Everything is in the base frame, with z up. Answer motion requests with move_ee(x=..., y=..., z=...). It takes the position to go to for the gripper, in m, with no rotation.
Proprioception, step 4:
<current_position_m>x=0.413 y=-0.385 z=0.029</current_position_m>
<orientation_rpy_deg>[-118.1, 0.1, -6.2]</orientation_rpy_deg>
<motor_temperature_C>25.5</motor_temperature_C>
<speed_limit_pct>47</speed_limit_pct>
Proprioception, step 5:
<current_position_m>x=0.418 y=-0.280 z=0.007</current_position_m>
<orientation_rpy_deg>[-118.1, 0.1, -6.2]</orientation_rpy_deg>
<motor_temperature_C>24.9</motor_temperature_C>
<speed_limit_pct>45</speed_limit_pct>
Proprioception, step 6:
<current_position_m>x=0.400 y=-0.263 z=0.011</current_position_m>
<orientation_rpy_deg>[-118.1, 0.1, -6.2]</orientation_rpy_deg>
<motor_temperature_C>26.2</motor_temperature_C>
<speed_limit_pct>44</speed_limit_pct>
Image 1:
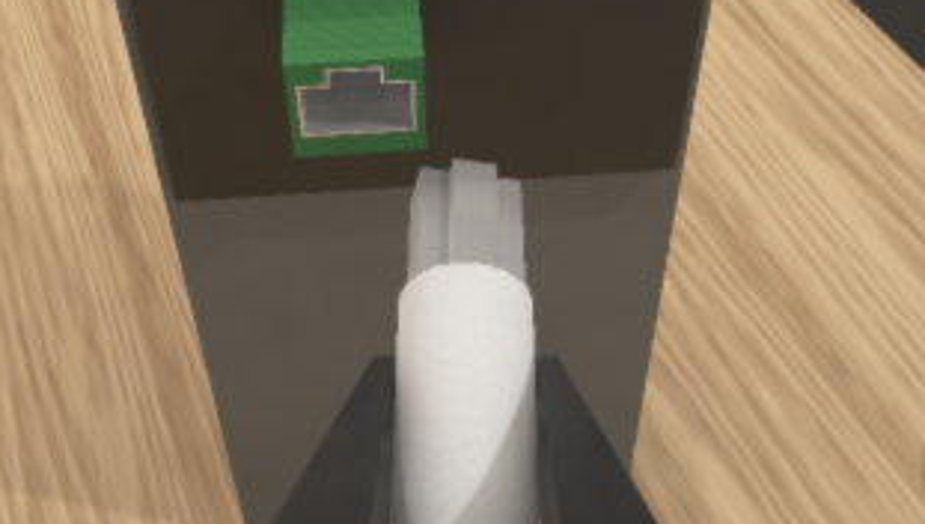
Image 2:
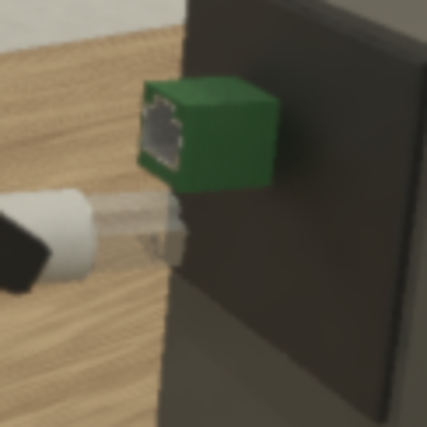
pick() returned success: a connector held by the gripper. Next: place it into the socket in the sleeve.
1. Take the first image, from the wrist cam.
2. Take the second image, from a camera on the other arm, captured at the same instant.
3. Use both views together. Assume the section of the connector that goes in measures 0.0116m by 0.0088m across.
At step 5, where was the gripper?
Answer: x=0.418 y=-0.280 z=0.007
